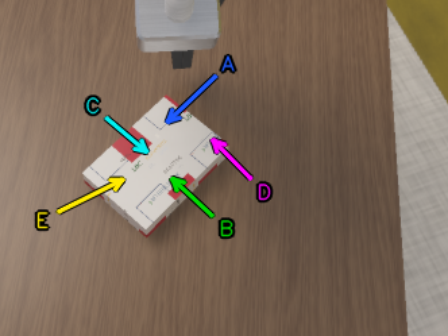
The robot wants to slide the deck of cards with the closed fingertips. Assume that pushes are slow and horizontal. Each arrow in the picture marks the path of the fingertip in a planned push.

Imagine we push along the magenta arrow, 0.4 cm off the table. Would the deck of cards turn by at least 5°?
Yes.
